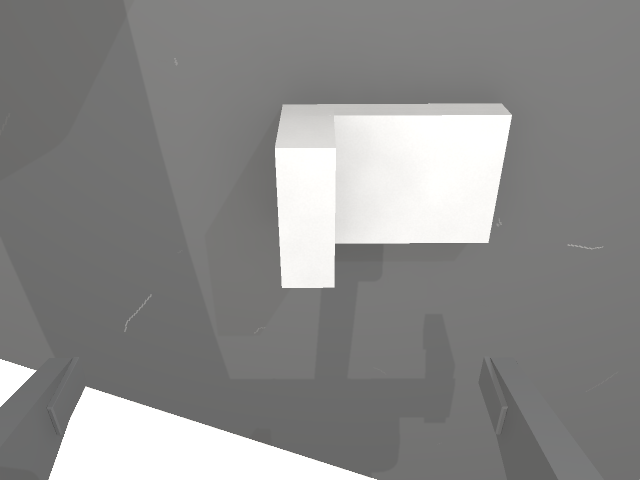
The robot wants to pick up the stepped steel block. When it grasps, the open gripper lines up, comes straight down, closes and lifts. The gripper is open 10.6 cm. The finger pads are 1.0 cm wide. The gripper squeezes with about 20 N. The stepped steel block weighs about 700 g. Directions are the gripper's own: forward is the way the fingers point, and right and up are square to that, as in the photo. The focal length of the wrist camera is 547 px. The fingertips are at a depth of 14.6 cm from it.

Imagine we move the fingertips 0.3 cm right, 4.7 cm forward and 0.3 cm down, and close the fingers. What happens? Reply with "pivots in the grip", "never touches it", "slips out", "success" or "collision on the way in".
never touches it
